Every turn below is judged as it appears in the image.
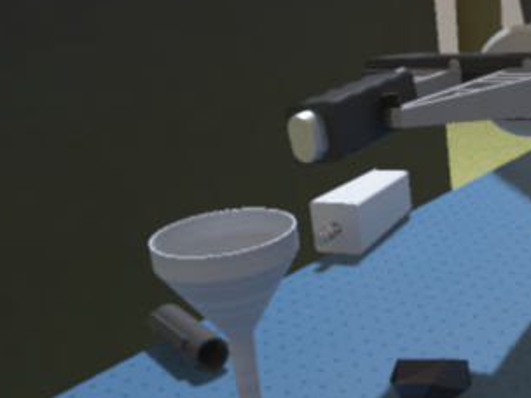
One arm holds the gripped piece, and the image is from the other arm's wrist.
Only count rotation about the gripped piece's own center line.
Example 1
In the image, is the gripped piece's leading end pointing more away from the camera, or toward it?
toward

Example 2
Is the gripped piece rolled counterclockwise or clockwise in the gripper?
counterclockwise
